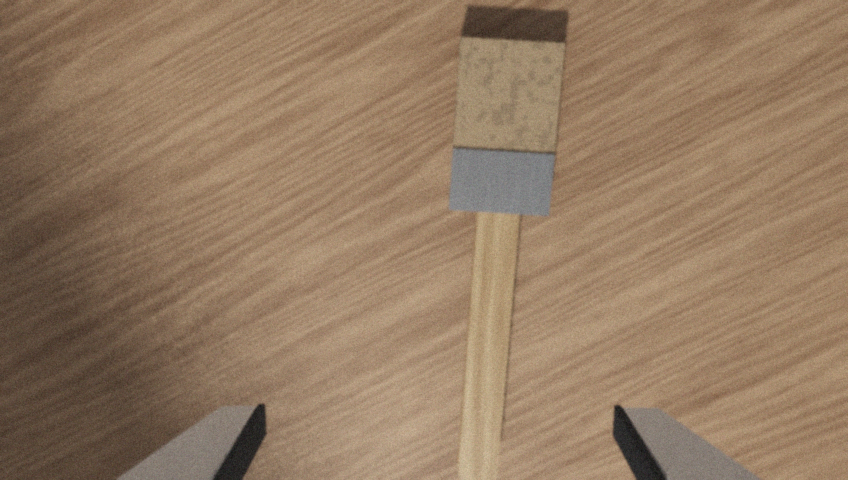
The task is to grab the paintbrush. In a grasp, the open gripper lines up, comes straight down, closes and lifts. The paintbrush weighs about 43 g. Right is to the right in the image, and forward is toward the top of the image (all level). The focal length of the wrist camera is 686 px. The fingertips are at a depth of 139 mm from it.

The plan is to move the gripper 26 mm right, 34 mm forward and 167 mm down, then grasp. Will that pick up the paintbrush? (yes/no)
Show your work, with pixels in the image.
Open fingertips: (419, 174) and (581, 173)
Their height above the table: 5 mm
Way in: clear.
The fingers overlap it by 8 mm from their tips.
Width at the pads: 42 mm
Once gripped, the pads press on it head-on.
Weight: about 43 g
Center of mass: (496, 229), 24 mm horizontally from the middle of where it's gripped
The pads can hold that.
Answer: yes
